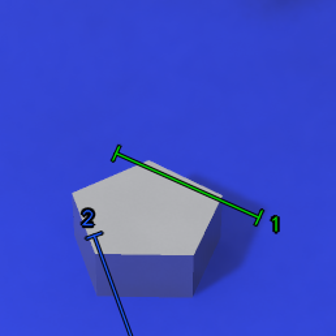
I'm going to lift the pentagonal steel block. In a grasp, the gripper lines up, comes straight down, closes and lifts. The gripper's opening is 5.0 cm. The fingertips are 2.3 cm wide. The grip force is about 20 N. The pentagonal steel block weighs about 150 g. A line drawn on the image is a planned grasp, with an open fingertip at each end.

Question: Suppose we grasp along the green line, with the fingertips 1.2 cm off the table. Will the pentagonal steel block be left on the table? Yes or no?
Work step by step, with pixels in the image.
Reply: Open fingertips: [116, 153] and [258, 217]
Way in: clear.
The fingers overlap it by 0.3 cm from their tips.
Width at the pads: 3.2 cm
Once gripped, the pads press on it about 20° from head-on.
Weight: about 150 g
Center of mass: [146, 231], 1.4 cm horizontally from the middle of where it's gripped
The pads can hold that.
Answer: No
